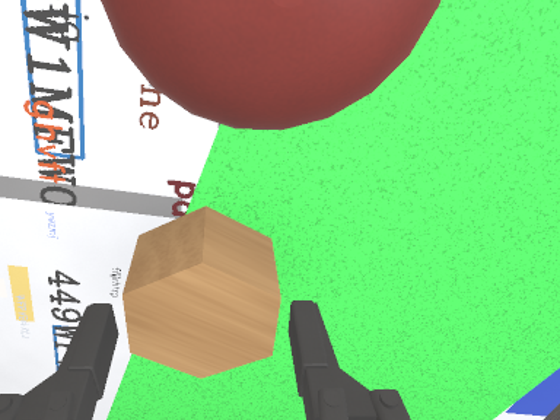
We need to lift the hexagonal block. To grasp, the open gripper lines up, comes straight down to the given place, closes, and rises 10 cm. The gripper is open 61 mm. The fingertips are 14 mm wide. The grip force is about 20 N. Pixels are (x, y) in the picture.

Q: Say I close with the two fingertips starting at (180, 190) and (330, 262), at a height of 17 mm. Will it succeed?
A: No
